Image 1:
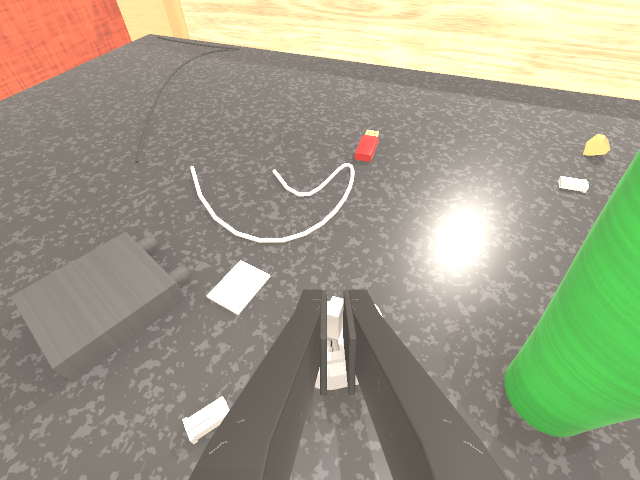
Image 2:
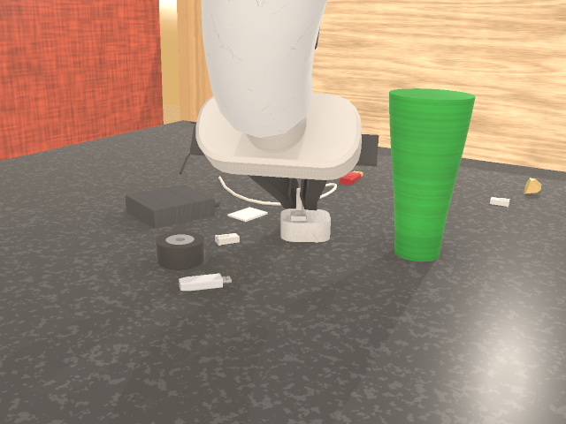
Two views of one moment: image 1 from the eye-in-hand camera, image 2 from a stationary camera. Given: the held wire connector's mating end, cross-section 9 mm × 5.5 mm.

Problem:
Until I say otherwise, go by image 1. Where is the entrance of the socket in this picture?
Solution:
(332,342)

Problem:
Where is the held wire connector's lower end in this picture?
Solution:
(335,330)

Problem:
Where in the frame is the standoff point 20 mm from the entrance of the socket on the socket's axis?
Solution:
(332,321)

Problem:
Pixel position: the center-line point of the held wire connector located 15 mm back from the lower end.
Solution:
(335,312)

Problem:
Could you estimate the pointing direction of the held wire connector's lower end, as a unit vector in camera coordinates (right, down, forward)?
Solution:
[0.03, 0.77, 0.64]

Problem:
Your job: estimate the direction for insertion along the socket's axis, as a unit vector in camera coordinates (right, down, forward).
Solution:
[0.00, 0.68, 0.73]

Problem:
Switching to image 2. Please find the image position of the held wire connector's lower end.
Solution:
(301,209)

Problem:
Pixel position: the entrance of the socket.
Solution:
(298,213)

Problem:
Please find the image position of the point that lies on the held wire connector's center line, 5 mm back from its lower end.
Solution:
(301,204)

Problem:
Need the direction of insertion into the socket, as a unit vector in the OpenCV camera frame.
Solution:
[-0.02, 0.95, 0.30]

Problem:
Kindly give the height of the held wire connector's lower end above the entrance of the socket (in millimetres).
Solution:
1.9 mm

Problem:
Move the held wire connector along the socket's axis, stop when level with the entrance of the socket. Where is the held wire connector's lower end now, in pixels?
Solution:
(301,211)

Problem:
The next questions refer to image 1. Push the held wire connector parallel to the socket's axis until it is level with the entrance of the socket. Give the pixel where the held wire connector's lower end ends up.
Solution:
(335,332)

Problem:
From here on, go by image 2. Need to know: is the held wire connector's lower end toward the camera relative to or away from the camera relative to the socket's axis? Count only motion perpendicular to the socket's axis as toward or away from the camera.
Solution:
Away

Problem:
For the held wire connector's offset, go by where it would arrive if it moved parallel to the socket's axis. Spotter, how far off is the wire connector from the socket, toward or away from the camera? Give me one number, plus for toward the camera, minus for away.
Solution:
-4.7 mm

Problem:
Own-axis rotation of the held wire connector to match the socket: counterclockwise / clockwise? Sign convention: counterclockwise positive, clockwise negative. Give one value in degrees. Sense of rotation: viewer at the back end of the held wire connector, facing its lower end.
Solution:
29

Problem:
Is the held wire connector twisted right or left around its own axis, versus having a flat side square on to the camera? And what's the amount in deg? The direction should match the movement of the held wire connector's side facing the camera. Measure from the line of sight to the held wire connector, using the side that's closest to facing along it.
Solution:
Unclear from this view: probably between 57° left and 10° left. I'd look again from closer, or from another side.

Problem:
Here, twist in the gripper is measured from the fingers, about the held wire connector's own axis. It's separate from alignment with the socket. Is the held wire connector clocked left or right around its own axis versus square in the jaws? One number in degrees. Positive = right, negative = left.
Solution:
-18

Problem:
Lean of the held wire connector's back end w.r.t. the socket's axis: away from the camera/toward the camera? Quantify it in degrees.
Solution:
Away, 7°

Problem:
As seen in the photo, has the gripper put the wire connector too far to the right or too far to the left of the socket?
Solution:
It has put it too far to the right.

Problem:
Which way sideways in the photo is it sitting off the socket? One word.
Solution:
right

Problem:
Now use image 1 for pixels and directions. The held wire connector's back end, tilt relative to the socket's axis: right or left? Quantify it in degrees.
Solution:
Left, 2°
